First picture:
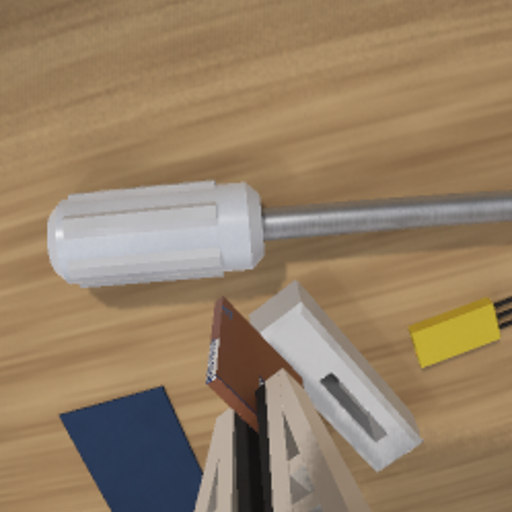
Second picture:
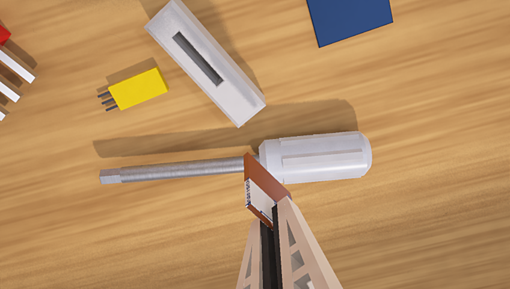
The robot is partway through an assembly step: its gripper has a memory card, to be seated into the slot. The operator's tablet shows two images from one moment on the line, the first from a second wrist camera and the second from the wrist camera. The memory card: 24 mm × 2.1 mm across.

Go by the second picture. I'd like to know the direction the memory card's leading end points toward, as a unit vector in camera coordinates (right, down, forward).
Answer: [-0.05, -0.43, 0.90]

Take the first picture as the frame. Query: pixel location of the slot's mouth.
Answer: (354, 409)

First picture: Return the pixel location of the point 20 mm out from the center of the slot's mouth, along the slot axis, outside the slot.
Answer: (367, 455)

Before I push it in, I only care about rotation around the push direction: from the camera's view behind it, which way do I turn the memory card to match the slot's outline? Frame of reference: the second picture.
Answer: Clockwise

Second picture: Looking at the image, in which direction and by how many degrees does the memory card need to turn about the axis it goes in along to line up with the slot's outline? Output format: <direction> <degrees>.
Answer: clockwise 2

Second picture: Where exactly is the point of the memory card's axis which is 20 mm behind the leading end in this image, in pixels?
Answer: (272, 205)

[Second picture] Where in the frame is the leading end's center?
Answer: (267, 174)

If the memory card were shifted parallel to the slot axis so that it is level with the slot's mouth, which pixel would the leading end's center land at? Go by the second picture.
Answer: (264, 142)

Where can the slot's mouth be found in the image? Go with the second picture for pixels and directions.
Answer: (198, 59)

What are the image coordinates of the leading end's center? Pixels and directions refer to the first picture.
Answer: (259, 340)

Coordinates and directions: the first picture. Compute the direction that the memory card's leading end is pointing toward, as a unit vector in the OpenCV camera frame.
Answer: [0.03, -0.35, 0.94]

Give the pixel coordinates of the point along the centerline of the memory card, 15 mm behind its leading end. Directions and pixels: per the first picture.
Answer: (261, 377)

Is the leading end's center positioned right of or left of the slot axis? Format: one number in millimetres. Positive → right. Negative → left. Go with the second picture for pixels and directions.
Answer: 31.4

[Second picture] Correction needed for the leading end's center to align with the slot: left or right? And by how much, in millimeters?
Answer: Left, 31.4 mm

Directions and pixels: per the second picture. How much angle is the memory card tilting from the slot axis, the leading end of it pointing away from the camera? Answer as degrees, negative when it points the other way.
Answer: -1

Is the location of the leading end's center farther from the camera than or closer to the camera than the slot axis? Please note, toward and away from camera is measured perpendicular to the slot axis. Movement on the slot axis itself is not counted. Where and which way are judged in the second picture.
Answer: Farther

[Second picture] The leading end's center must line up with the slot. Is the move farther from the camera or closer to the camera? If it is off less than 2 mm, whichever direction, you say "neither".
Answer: Closer

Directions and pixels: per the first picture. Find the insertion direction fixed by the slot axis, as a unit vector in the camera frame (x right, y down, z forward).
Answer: [0.01, -0.38, 0.93]

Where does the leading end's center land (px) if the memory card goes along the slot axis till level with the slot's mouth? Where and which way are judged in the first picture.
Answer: (254, 281)

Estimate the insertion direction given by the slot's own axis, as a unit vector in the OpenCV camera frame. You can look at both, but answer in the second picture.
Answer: [-0.02, -0.41, 0.91]
